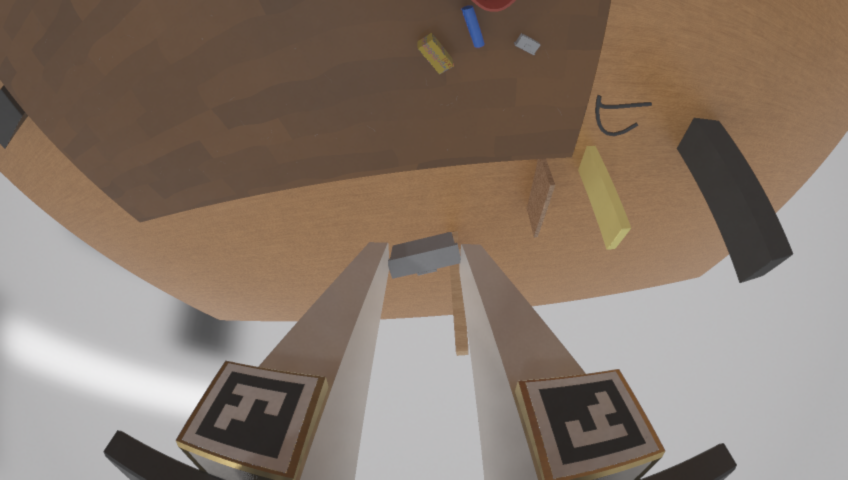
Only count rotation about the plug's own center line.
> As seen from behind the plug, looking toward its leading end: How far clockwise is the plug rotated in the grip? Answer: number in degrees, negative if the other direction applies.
-15
